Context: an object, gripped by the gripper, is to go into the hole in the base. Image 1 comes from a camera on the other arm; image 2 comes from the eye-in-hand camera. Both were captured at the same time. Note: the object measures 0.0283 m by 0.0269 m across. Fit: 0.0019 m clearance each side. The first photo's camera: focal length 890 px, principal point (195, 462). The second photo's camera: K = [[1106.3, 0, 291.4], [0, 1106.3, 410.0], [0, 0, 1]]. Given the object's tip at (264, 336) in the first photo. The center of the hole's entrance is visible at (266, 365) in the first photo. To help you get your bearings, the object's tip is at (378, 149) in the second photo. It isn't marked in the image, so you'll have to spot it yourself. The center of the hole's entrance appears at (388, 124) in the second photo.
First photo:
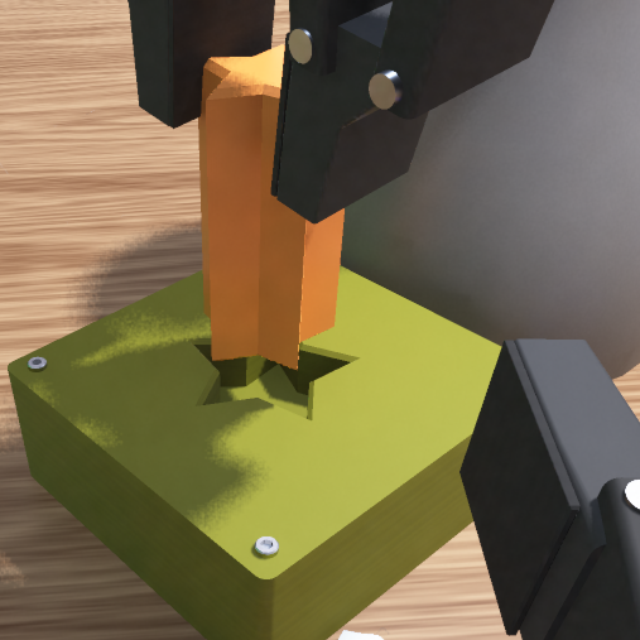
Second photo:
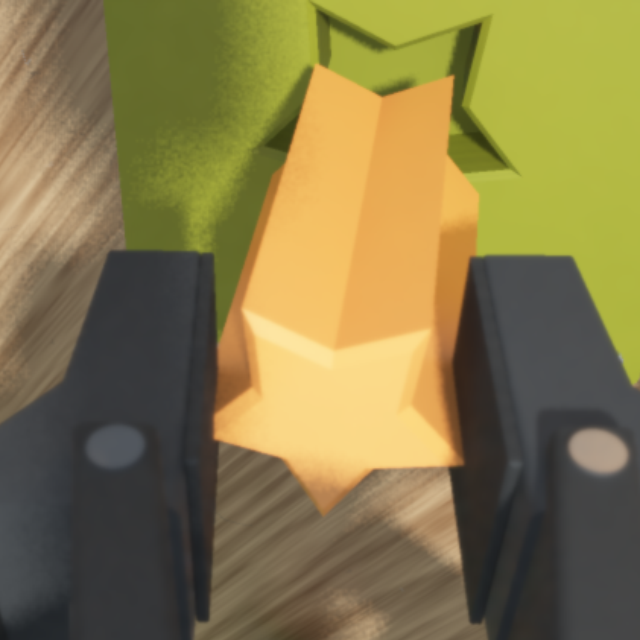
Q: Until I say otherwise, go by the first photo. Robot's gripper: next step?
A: It's lined up and straight, so push it straight in.
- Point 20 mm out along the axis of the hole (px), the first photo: (269, 285)
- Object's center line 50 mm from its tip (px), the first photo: (270, 98)
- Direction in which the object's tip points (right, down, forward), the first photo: [0.03, 0.73, 0.68]
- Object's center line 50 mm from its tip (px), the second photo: (334, 391)
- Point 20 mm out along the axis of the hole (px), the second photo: (375, 199)
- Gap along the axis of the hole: 7.2 mm
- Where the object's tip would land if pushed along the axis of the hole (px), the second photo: (382, 124)
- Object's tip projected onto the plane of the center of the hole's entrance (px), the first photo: (263, 363)
